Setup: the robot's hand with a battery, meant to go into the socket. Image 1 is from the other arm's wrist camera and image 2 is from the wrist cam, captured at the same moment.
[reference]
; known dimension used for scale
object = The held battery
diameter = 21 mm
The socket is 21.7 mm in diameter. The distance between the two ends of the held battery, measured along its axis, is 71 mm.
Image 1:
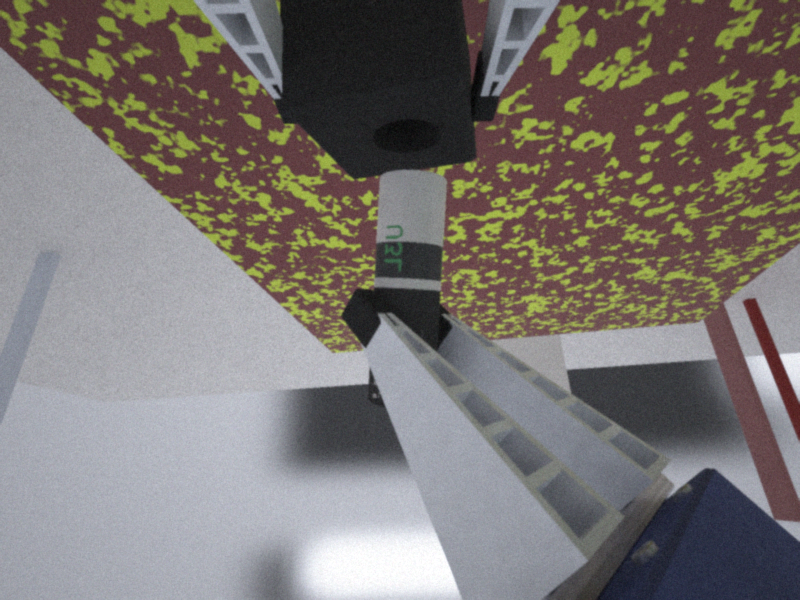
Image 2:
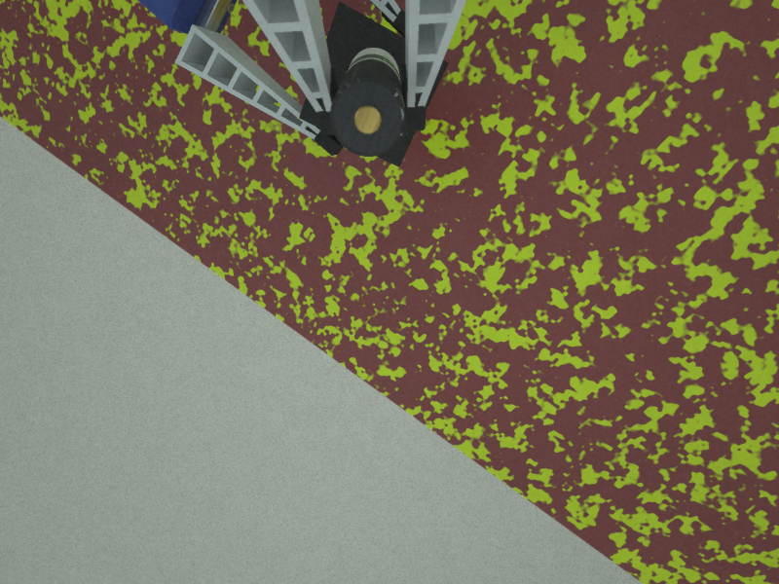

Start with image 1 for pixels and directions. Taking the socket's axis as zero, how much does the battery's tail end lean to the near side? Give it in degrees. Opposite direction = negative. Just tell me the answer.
-5
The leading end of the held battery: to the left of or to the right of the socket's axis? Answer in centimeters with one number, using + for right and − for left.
0.14
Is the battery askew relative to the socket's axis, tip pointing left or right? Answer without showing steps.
Right
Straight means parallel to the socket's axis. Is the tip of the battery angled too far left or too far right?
Too far right
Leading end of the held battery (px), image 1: (413, 179)
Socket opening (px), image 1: (406, 137)
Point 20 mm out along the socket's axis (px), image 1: (410, 199)
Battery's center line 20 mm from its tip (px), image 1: (409, 242)
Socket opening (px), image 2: (370, 77)
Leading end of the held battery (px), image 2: (374, 76)
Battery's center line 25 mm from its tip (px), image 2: (372, 88)
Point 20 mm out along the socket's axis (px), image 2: (368, 77)
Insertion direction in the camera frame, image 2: [0.00, -0.47, 0.88]
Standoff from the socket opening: 1.30 cm
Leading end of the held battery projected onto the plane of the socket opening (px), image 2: (375, 76)
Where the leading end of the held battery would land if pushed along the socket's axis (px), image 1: (411, 139)
